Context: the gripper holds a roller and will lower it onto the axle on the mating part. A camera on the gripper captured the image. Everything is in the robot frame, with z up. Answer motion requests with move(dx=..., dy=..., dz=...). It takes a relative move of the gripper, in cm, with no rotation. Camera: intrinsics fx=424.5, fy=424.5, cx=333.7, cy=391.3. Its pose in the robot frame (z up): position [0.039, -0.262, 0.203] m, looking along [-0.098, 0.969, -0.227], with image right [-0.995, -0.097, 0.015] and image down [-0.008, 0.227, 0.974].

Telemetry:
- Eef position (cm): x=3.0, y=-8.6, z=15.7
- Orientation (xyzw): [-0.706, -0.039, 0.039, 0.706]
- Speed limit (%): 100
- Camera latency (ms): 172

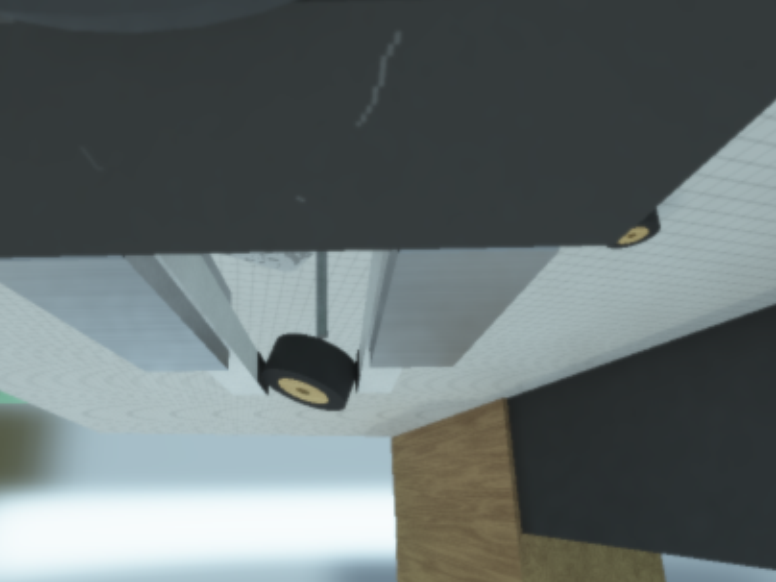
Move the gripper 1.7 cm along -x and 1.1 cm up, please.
move(dx=-1.7, dy=0.0, dz=1.1)
